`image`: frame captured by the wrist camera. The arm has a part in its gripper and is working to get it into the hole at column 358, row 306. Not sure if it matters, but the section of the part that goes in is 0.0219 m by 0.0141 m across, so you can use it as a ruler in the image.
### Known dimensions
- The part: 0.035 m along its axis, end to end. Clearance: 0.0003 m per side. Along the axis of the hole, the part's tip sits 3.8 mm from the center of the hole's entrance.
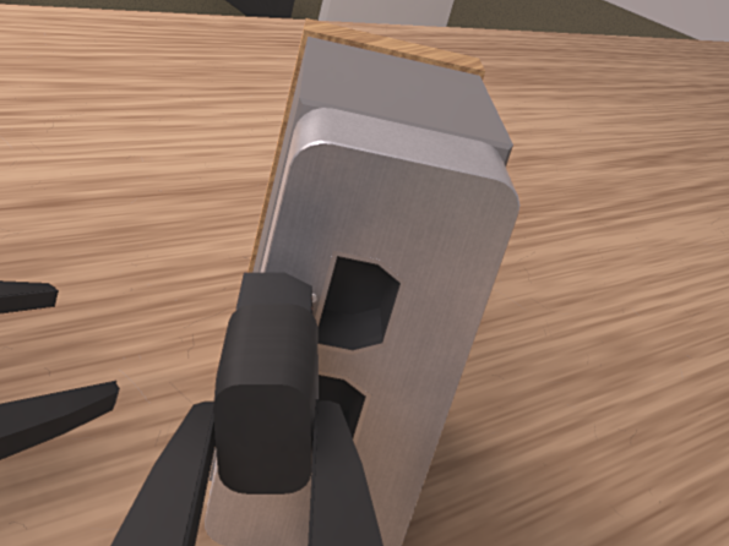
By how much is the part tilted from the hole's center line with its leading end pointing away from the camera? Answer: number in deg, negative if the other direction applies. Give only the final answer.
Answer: +0.1
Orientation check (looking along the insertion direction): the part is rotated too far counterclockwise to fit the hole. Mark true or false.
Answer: True
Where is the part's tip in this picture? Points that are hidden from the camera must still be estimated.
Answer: [279, 316]
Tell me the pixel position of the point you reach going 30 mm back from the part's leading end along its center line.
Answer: [266, 418]
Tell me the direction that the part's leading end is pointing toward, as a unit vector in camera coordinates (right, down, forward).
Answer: [0.00, -0.34, 0.94]
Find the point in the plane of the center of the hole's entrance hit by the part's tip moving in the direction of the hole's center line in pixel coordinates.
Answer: [280, 306]
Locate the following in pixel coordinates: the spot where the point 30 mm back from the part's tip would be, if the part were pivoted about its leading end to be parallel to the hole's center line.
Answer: [267, 418]
